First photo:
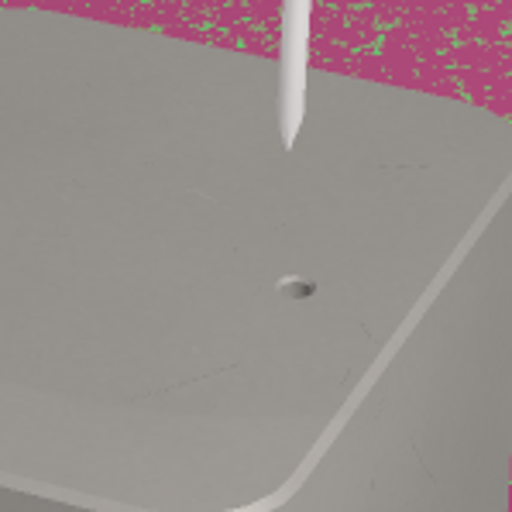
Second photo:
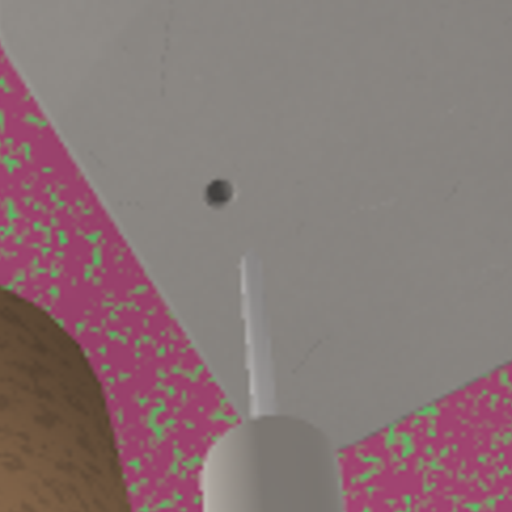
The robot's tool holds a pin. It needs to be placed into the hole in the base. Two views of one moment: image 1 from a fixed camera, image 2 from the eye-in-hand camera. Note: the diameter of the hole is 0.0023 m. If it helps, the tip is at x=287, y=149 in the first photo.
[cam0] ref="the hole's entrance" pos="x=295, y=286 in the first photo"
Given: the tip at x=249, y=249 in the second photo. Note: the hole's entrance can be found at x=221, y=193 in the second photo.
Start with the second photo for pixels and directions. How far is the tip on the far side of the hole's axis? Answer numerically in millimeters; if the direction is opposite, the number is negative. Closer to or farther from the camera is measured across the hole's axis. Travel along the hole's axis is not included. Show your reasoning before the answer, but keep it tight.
The second photo: tip at x=249, y=249, hole at x=221, y=193
The first photo: tip at x=287, y=149, hole at x=295, y=286
Let g be the gap along the axis, d the offset away from the second photo's camera, and s the offset to the right in the second photo
s ≈ 1.2 mm
In the second photo it looks 5.0 mm out along the axis: 0.44 g + 0.9 d - 0.01 s = 5.0
In the first photo it looks 9.4 mm out along the axis: 0.84 g + 0.43 d + 0.33 s = 9.4
Solving: g = 10.5 mm, d = 0.4 mm
=> 0.4
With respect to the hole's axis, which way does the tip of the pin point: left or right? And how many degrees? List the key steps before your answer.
Tip at x=249, y=249
30 mm back along its center line: x=266, y=437
If it were straight, that would be at x=298, y=436
The difference has a component of 30.6 px left
At about 13.92 px/mm, that's 30.6 / 13.92 = 2.2 mm
Its tail end leans asin(2.2 / 30) = 4° that way, so its tip points right
=> right, 4 degrees
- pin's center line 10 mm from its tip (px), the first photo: x=295, y=23
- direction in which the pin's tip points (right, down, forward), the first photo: [-0.05, 0.70, 0.71]
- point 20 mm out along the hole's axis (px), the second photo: x=248, y=303
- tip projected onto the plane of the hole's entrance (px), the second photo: x=235, y=193
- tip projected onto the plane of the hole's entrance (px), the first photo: x=286, y=278
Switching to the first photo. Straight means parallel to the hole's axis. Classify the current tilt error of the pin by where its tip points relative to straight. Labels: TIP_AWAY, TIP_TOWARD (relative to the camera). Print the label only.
TIP_AWAY
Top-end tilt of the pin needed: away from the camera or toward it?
The top end needs tilting 4° away from the camera.
